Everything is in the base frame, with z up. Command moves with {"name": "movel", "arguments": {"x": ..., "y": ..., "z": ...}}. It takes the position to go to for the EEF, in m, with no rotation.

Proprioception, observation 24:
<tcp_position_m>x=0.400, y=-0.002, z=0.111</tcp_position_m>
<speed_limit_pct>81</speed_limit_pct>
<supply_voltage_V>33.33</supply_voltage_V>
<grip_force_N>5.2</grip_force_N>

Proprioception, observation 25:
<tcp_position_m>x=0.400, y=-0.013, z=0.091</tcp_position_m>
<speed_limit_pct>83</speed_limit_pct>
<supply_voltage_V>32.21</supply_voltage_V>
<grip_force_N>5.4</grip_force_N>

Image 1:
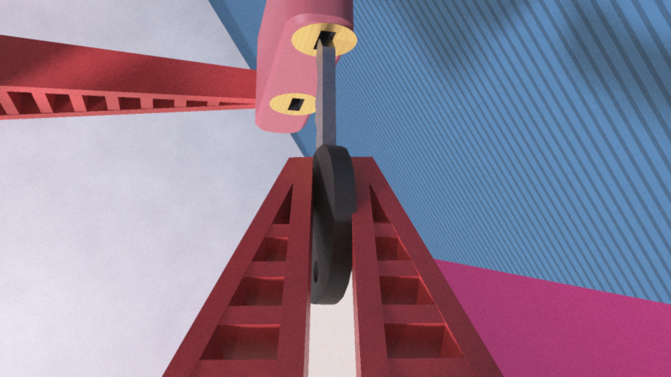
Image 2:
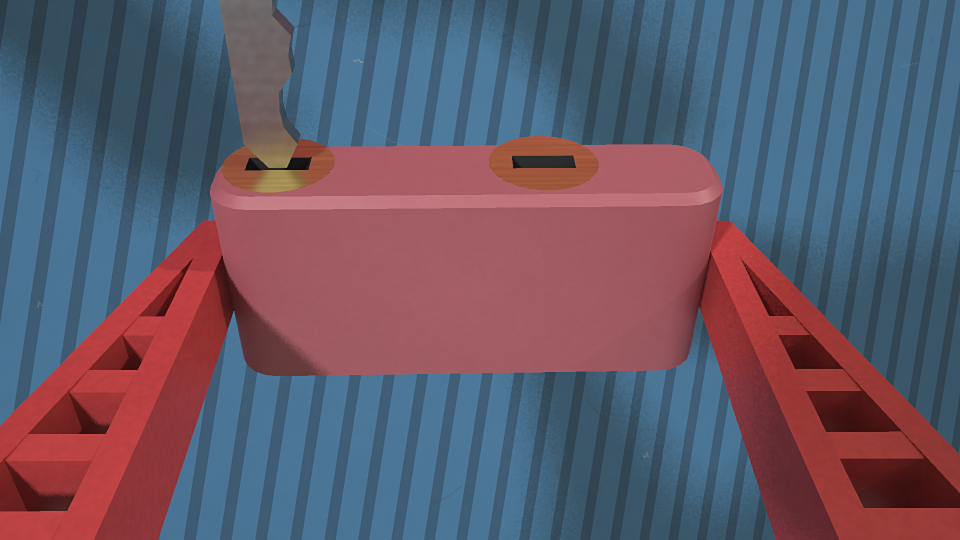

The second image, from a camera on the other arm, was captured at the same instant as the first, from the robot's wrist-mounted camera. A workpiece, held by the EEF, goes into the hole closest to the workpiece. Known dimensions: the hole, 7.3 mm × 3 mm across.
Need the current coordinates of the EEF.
x=0.400, y=-0.013, z=0.091
